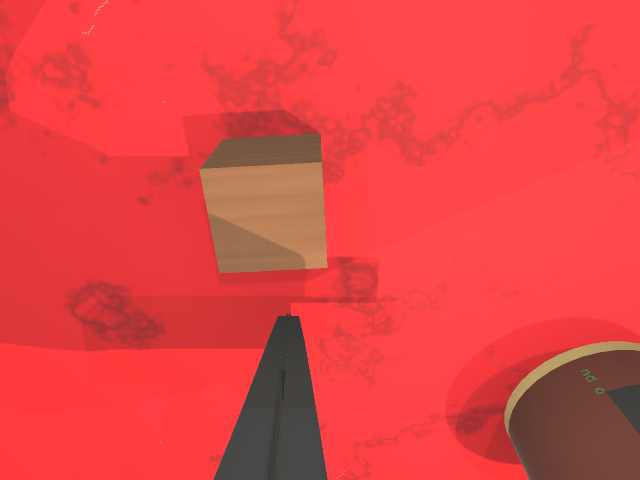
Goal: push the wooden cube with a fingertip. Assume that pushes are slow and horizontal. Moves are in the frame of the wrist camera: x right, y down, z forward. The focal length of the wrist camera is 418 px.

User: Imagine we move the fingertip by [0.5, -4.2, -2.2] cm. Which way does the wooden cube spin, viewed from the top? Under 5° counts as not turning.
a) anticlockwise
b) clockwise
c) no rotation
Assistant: a

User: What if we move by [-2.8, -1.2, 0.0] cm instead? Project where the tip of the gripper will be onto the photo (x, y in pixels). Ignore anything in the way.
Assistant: [211, 295]
